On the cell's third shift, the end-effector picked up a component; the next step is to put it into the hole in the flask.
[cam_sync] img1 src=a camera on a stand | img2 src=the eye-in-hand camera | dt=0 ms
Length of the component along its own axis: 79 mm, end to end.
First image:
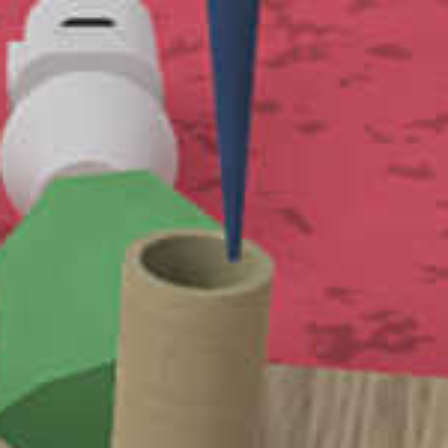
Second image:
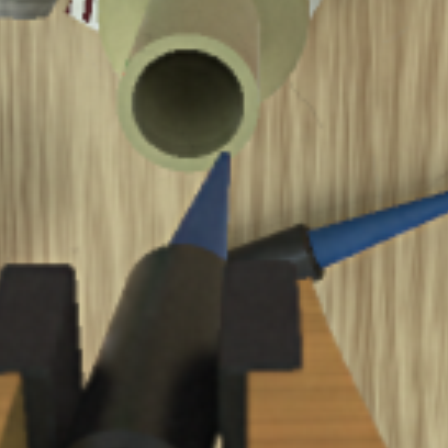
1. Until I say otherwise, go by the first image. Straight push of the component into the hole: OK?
Not yet. Tilt the component's back end 4° to the right, pivoting on its leading end. Shift the component 4 mm to the left and 6 mm away from the viewer. Then slide it straight in.
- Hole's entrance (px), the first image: x=198, y=261
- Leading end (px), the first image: x=233, y=258
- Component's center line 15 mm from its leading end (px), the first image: x=233, y=140
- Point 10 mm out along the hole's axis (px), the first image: x=204, y=184
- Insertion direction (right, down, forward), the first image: [-0.04, 0.95, 0.31]
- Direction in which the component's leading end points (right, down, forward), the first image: [0.03, 0.95, 0.31]
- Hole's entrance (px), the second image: x=187, y=104
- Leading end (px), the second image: x=224, y=156
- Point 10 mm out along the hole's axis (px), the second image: x=183, y=127
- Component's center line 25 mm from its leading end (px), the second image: x=203, y=231
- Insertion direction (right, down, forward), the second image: [0.01, -0.34, 0.94]
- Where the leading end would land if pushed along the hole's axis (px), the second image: x=225, y=147
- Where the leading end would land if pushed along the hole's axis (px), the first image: x=231, y=288
